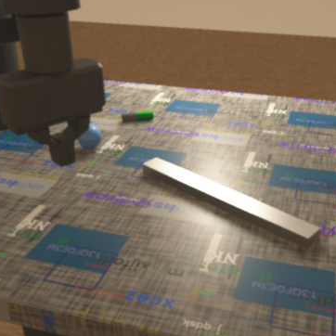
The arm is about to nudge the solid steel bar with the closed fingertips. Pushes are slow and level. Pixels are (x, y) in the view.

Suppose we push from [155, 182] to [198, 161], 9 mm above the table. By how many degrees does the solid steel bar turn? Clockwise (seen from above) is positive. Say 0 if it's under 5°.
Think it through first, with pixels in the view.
In the view, it goes mostly right.
The center of mass is at [221, 197].
The push's line passes above the center of mass.
Pushing right, above the center of mass, turns it clockwise.
Answer: 28
